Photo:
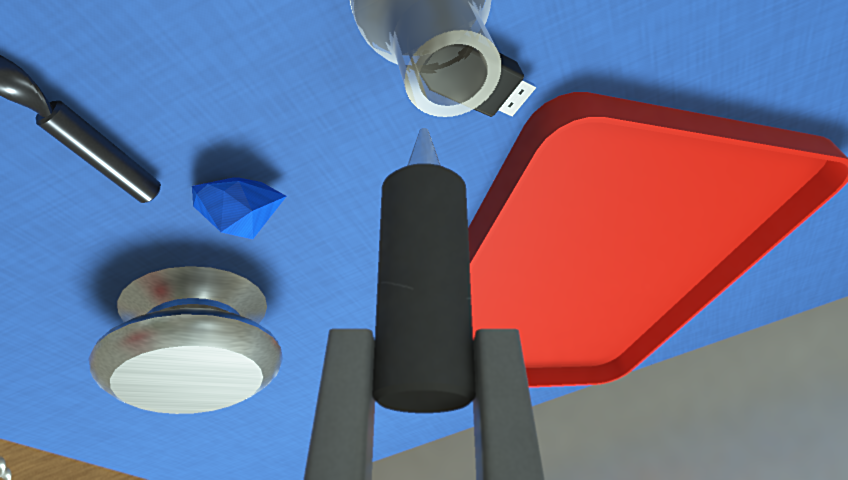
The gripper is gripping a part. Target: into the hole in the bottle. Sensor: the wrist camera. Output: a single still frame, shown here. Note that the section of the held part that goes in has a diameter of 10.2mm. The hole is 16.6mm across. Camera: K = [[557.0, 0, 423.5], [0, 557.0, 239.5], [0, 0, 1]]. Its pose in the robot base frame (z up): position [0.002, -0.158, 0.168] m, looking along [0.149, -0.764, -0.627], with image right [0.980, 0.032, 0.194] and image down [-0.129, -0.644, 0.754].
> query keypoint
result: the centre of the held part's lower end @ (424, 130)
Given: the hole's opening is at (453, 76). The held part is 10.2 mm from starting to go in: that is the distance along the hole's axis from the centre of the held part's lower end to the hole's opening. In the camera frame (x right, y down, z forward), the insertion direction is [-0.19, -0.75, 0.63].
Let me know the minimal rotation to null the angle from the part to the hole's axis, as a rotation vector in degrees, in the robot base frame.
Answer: [-10, 11, 0]

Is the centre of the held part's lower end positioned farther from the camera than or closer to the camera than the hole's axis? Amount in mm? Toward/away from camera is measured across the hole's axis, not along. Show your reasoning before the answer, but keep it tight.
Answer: Leading end at (424, 130), hole at (453, 76)
Gap along the axis ≈ 10.2 mm
Pushed straight in, it lands at (415, 104)
Its miss has a component of 12.6 px farther from the camera
Scale that way ≈ 3.46 px/mm
Offset = 12.6 / 3.46 = 3.6 mm
So: Farther, 3.6 mm

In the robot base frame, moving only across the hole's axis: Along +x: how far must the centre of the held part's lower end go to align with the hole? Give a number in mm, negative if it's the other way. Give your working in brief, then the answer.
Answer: Move right ≈ 10.5 mm, along [0.95, 0.32, 0.00]
Move farther from the camera ≈ -3.7 mm, along [0.32, -0.95, 0.00]
x: 10.5 × 0.95 + -3.7 × 0.32 = 8.8 mm
So: +8.8

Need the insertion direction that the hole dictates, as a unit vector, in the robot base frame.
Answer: [0.00, 0.00, -1.00]

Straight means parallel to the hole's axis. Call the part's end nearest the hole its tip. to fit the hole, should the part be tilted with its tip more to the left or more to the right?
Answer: left

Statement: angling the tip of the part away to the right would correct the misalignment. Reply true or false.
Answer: false

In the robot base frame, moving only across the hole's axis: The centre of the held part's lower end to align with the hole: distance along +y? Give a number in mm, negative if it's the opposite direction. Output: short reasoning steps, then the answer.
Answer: Move right ≈ 10.5 mm, along [0.95, 0.32, 0.00]
Move farther from the camera ≈ -3.7 mm, along [0.32, -0.95, 0.00]
y: 10.5 × 0.32 + -3.7 × -0.95 = 6.9 mm
So: +6.9

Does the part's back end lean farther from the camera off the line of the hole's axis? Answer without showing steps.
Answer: Yes

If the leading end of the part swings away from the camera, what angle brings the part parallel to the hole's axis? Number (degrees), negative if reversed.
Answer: +6

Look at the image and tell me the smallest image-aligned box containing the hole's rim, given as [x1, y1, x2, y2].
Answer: [418, 44, 487, 105]

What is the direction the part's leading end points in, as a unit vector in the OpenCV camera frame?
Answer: [0.00, -0.86, 0.50]

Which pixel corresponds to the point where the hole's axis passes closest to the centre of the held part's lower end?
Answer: (463, 102)
